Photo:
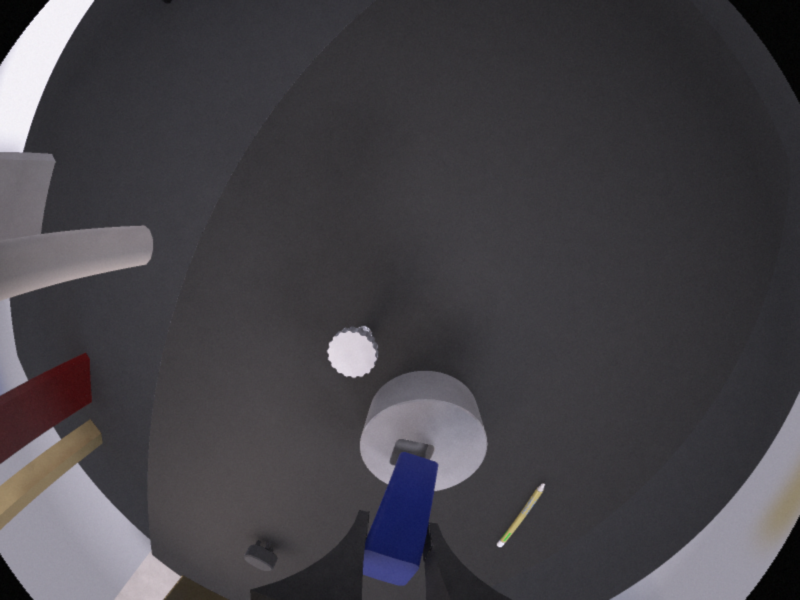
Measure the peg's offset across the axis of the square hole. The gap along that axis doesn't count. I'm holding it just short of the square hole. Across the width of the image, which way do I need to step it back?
To the left.
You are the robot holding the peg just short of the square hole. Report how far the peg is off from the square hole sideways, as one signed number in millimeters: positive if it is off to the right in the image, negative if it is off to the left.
+2 mm
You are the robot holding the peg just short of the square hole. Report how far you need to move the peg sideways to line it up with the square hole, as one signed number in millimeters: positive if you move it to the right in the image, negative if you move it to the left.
-2 mm
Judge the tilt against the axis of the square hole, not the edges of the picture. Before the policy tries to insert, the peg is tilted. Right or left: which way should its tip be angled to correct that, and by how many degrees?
Left, 8 degrees
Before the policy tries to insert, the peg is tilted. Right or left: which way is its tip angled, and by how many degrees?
Right, 8 degrees
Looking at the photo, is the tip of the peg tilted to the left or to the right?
To the right.
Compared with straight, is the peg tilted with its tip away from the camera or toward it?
It's tilted with its tip away from the camera.
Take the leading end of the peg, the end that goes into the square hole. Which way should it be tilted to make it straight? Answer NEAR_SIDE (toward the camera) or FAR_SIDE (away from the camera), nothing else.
NEAR_SIDE
